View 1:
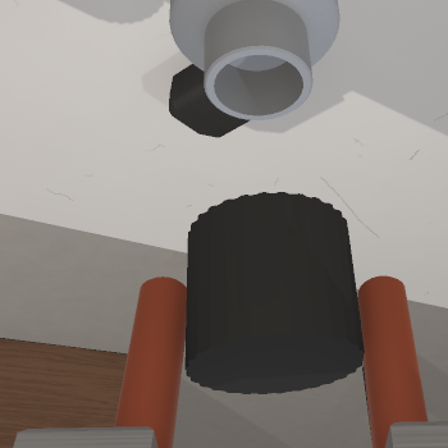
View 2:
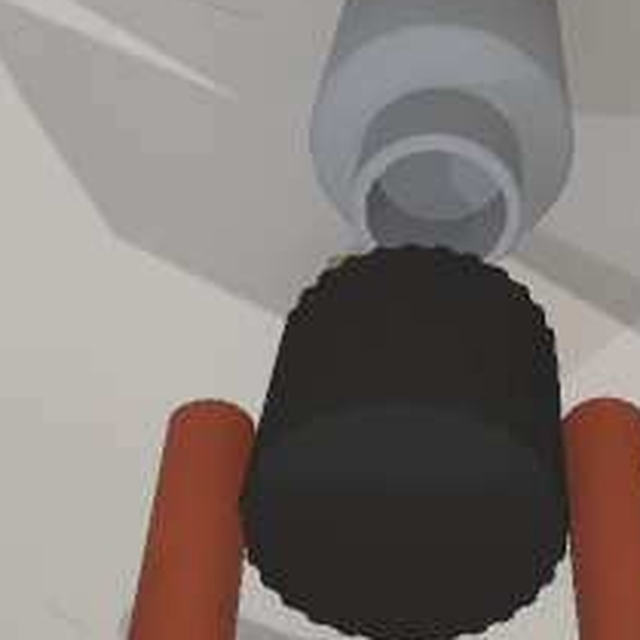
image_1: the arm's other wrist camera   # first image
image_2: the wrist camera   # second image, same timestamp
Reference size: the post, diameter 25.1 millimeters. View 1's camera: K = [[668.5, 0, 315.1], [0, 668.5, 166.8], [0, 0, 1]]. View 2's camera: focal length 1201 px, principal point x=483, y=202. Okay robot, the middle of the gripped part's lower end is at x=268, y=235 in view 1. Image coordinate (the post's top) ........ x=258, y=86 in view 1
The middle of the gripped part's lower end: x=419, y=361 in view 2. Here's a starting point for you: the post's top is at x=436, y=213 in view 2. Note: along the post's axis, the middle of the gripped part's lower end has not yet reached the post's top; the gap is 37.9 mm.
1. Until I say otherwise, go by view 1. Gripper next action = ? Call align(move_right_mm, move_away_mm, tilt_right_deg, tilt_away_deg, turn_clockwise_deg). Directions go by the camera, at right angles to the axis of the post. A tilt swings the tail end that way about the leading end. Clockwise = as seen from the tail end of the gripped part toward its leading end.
align(-0.4, -2.8, 0, -1, 0)
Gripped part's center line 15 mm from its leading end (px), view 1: x=272, y=304
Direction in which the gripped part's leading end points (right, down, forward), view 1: [-0.09, -0.82, 0.57]
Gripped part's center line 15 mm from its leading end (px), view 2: x=411, y=448
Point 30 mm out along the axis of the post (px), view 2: x=426, y=339
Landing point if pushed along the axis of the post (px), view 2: x=433, y=196
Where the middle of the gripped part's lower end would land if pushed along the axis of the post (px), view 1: x=261, y=94
